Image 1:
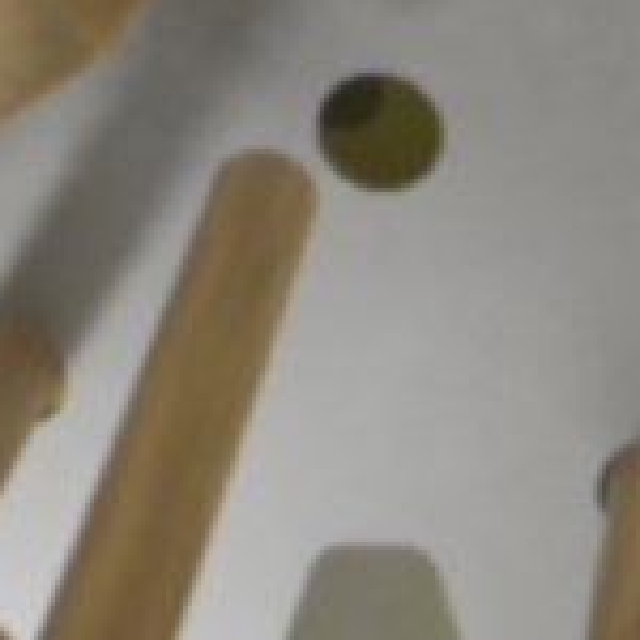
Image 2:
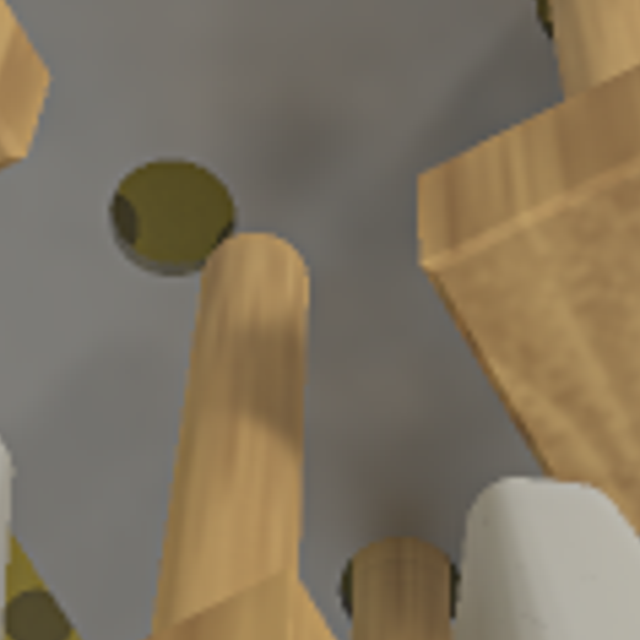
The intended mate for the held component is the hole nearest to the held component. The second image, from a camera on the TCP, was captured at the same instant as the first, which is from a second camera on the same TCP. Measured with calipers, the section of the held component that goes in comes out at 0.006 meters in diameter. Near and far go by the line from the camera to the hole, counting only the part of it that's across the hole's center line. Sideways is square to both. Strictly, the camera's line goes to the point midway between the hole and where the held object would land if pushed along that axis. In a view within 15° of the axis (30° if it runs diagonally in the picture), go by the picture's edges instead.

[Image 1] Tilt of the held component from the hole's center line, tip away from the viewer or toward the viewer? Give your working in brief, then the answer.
If it were straight, the held component would be seen about 24° from end-on
It's seen about 29° from end-on
Its tail end leans 29 - 24 = 5° away from the viewer, so its tip points toward the viewer
Answer: toward
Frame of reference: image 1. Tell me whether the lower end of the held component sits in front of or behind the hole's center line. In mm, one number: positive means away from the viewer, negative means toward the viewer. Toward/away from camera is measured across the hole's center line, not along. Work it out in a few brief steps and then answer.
Image 1: tip at (264, 196), hole at (379, 132)
Image 2: tip at (254, 283), hole at (172, 218)
Let g be the gap along the axis, d the offset away from image 1's camera, and s the offset to the right in image 1
s ≈ -4.6 mm
In image 1 it looks 5.7 mm out along the axis: 0.38 g + 0.92 d + 0.03 s = 5.7
In image 2 it looks 2.8 mm out along the axis: 0.38 g - 0.88 d - 0.29 s = 2.8
Solving: g = 9.5 mm, d = 2.4 mm
Answer: 2.4
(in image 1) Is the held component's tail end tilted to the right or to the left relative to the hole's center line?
right
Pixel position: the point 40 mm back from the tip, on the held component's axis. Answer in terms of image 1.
(128, 581)
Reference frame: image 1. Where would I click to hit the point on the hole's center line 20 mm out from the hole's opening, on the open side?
(329, 265)
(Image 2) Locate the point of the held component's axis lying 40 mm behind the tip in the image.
(229, 574)
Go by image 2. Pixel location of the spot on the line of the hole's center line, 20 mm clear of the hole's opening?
(148, 360)
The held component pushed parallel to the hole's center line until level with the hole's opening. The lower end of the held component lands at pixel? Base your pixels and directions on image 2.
(260, 220)
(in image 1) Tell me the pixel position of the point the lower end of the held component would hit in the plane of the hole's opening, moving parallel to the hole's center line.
(290, 137)
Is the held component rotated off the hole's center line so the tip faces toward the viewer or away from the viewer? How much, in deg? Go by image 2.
away, 5°
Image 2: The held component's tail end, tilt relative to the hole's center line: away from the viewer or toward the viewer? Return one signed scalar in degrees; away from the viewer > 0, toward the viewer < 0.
-5
